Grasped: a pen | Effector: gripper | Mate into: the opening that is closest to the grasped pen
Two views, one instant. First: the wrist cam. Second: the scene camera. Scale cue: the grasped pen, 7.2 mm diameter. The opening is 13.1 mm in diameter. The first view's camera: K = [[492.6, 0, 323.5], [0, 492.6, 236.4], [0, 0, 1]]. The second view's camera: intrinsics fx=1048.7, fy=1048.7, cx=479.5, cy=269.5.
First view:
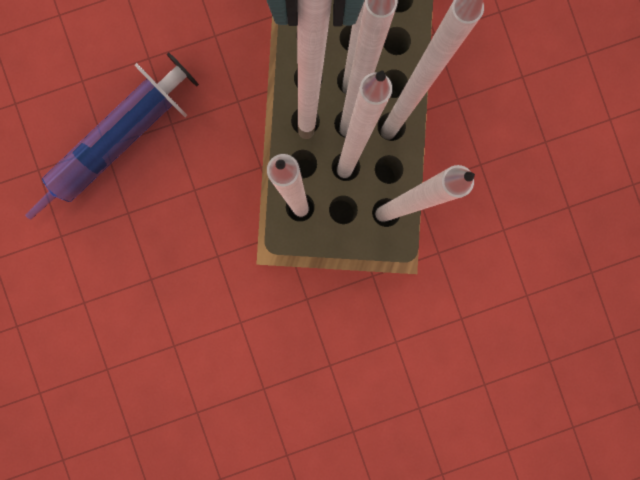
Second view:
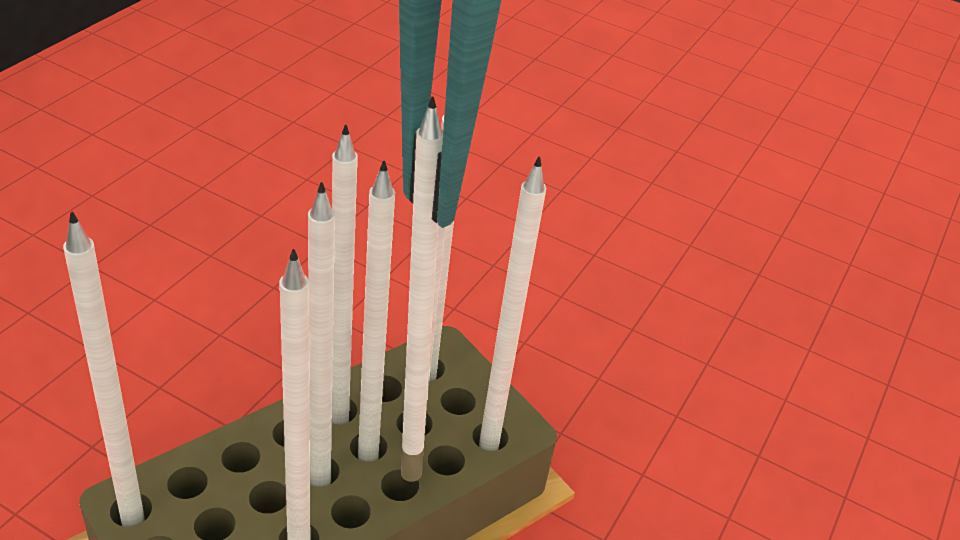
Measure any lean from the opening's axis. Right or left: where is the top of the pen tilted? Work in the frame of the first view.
right
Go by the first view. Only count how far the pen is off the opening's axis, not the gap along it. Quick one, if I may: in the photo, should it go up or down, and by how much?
Up, 5 mm
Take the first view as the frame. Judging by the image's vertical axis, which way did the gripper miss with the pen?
Down
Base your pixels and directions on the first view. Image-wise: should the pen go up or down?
Up
